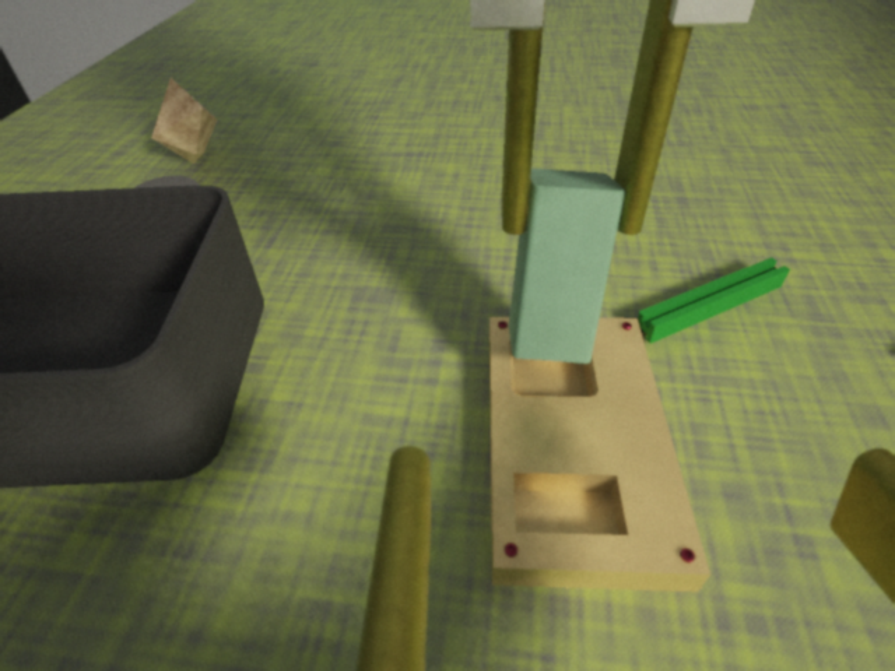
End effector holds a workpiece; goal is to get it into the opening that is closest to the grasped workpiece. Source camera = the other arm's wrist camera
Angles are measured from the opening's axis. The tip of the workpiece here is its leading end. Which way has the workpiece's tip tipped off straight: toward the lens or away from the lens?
Toward the lens, by 18°.
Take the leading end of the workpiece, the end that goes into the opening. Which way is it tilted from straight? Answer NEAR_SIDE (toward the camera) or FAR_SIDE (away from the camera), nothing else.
NEAR_SIDE
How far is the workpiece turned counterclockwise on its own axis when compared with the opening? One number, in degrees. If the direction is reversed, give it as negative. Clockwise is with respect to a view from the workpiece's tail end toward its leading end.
0
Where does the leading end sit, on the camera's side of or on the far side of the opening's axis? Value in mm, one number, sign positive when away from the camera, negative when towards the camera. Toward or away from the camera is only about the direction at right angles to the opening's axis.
2.9
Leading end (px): (547, 342)
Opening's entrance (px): (551, 364)
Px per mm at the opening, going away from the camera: 1.8
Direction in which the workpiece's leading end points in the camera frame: [-0.05, 0.88, 0.46]
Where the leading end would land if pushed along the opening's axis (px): (545, 358)
